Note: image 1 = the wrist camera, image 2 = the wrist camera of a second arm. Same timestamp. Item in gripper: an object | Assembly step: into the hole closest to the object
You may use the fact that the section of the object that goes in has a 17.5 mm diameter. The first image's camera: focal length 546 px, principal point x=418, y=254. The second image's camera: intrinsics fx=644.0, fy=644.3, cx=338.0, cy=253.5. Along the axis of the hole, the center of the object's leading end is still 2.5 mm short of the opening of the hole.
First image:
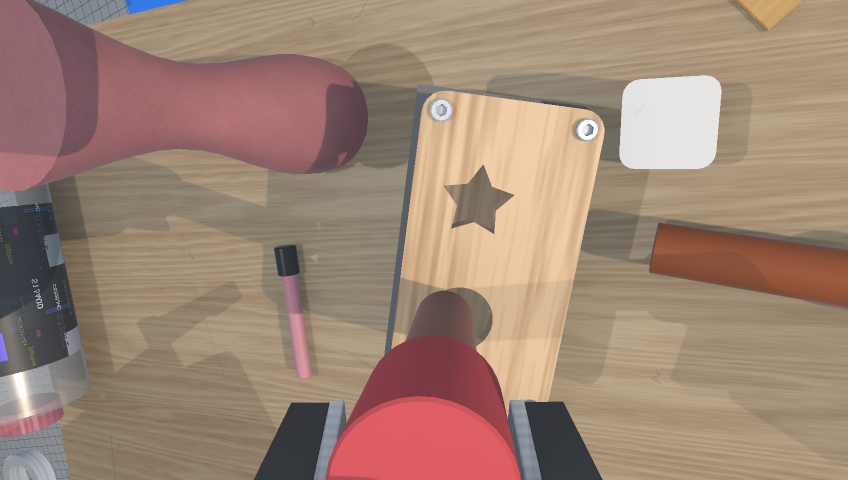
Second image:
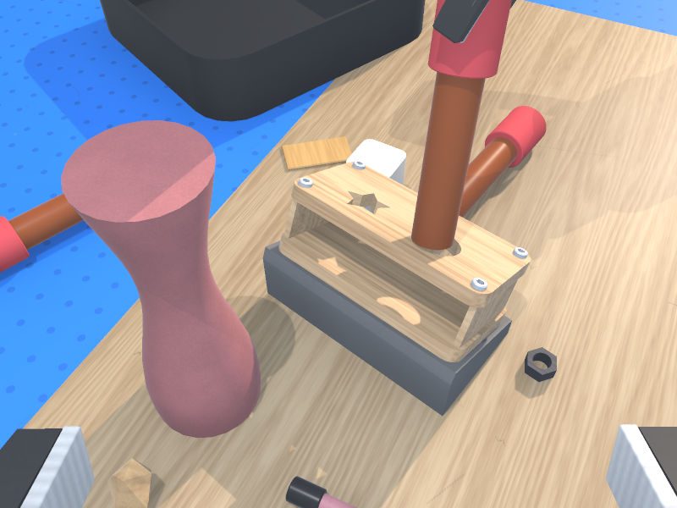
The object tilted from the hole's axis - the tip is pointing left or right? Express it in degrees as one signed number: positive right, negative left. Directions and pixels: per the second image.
+9
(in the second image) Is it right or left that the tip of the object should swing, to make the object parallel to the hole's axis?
left
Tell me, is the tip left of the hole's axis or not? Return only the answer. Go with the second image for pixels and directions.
yes
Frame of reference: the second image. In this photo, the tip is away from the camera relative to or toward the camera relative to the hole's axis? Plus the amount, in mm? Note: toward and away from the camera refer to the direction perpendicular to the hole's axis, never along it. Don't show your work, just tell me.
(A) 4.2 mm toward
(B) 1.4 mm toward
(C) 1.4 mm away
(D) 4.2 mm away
A
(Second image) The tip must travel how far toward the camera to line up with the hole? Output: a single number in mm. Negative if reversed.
-4.2
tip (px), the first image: x=444, y=318
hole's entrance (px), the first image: x=458, y=319
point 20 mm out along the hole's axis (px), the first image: x=463, y=346
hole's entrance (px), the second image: x=437, y=241
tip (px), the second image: x=432, y=239
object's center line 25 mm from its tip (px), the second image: x=441, y=184
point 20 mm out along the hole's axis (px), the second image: x=452, y=200
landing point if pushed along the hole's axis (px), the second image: x=430, y=244
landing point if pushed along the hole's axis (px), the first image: x=443, y=315
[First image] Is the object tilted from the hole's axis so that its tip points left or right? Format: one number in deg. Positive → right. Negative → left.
+3
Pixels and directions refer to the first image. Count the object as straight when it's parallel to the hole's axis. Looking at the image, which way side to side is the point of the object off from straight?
Right
